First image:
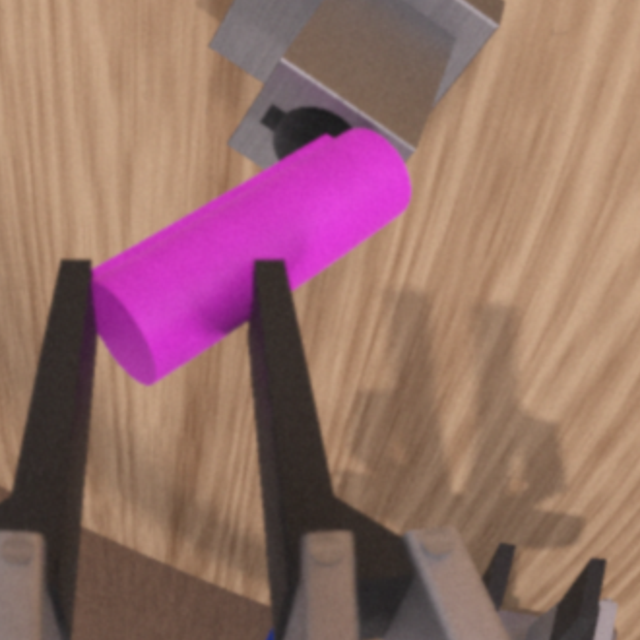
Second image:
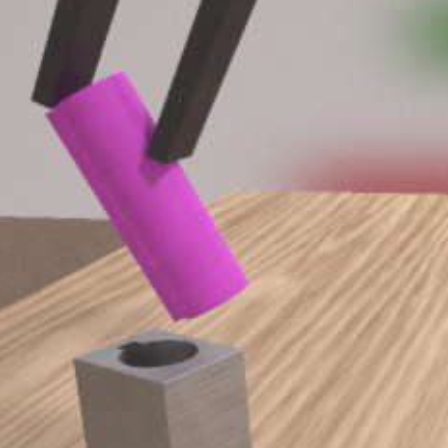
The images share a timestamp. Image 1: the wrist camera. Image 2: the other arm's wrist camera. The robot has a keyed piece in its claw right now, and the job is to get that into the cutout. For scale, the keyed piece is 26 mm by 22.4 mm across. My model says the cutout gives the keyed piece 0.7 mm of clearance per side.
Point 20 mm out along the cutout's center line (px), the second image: (151, 290)
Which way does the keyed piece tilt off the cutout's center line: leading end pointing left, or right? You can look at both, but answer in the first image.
Right
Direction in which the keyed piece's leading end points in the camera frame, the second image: [0.46, 0.85, 0.28]
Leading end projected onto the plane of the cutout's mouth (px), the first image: (387, 139)
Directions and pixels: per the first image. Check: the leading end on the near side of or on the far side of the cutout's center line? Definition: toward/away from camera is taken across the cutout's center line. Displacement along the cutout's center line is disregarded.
Near side
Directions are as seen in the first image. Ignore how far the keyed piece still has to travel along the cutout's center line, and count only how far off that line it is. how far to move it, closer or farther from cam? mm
farther, 12.0 mm
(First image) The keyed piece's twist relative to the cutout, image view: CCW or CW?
CCW
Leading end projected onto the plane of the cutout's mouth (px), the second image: (221, 346)
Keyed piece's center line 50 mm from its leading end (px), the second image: (128, 154)
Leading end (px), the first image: (372, 173)
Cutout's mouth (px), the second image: (158, 353)
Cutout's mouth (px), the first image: (316, 147)
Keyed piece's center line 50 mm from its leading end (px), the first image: (204, 281)
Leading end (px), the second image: (217, 300)
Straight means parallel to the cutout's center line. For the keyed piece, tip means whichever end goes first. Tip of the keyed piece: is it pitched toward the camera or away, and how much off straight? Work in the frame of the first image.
Toward, 10°
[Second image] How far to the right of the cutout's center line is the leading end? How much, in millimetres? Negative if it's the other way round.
19.0
